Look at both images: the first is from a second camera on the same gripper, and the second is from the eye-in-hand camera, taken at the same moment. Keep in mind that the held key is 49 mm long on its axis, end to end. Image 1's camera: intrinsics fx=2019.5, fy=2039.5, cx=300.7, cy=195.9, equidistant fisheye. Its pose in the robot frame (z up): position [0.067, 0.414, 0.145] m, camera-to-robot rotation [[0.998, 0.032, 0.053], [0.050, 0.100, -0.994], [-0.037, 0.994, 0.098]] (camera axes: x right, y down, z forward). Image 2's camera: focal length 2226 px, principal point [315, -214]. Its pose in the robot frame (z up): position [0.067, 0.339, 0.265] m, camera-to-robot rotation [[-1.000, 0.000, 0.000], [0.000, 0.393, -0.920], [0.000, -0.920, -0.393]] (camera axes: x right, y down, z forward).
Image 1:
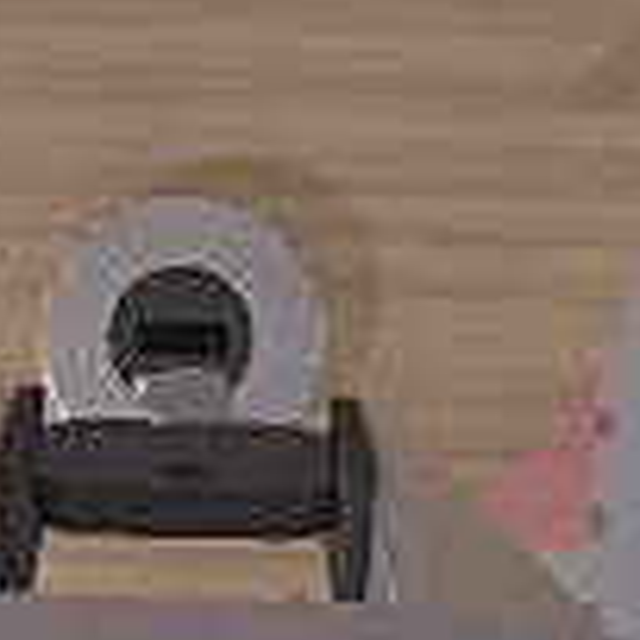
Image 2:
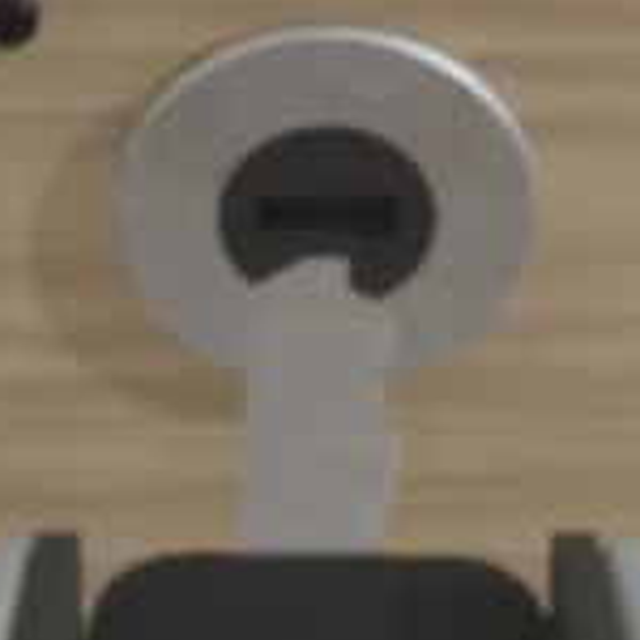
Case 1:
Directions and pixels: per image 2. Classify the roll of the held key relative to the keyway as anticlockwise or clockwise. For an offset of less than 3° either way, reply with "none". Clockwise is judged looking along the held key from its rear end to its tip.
none

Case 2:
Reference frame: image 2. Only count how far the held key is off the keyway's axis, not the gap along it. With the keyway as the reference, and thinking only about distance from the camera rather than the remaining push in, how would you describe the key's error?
Closer to the camera than the target

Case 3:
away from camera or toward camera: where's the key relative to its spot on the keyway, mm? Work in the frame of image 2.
toward camera, 2 mm

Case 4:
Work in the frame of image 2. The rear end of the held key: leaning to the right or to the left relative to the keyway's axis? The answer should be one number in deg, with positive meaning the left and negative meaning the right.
+1.1
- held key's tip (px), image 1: [180, 381]
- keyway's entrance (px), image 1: [181, 338]
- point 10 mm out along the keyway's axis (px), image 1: [180, 356]
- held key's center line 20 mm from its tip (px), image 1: [182, 426]
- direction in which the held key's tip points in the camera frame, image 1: [-0.07, -0.10, 0.99]
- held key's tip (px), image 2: [327, 277]
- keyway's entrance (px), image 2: [326, 219]
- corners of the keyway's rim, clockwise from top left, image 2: [255, 197], [397, 197], [397, 241], [256, 241]
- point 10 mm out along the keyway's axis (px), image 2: [327, 310]
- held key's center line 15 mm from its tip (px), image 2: [323, 435]
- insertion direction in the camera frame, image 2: [0.00, -0.39, 0.92]
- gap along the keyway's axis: 10 mm
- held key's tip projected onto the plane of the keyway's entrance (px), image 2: [326, 188]
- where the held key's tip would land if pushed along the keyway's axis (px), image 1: [180, 362]
